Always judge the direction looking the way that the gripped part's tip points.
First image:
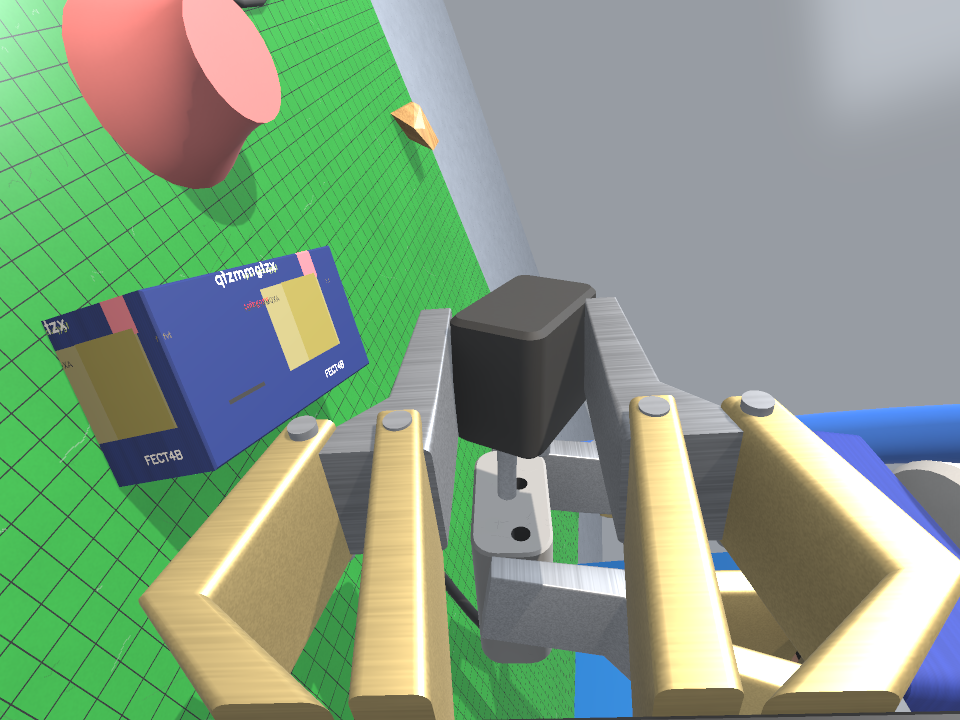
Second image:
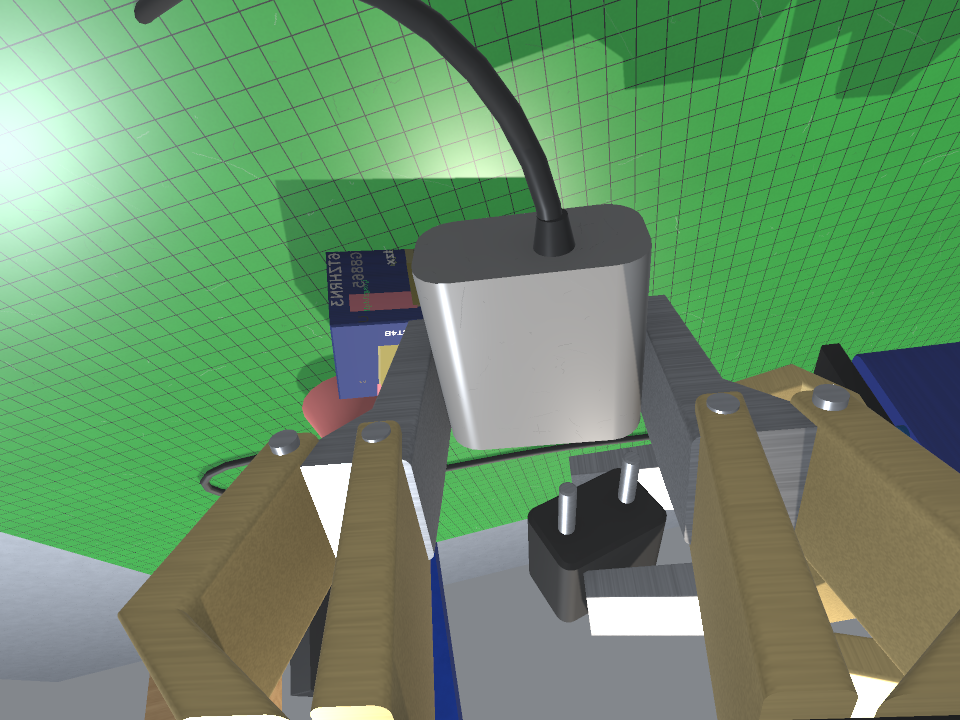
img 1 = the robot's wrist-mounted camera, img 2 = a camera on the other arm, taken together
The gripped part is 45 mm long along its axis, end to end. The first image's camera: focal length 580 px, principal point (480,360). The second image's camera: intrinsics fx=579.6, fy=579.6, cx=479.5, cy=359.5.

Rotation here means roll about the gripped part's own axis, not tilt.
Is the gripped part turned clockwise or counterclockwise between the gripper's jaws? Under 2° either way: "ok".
clockwise
